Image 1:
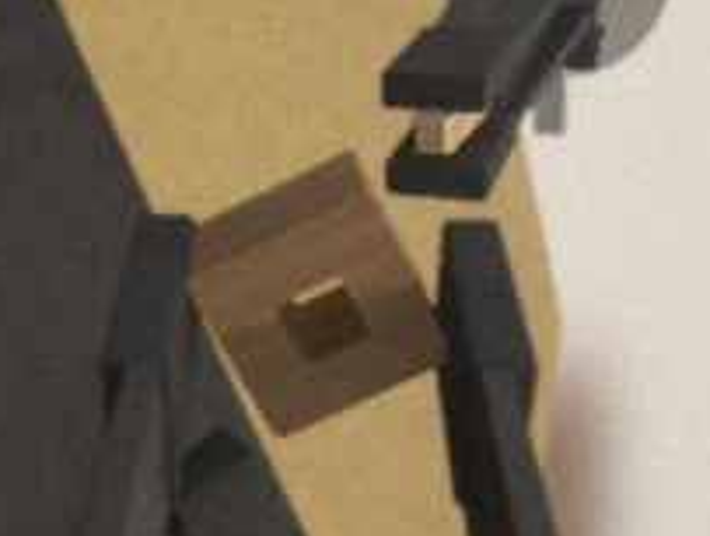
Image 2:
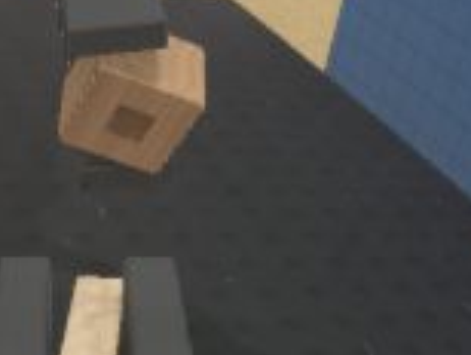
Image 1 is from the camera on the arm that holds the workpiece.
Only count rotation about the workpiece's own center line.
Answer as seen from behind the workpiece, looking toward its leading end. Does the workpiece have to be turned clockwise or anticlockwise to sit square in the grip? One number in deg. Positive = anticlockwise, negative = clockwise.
-27

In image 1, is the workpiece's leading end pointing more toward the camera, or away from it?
away

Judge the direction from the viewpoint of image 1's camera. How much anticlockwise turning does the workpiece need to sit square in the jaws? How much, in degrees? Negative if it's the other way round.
-27

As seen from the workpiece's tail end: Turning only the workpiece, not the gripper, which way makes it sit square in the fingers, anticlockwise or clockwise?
clockwise
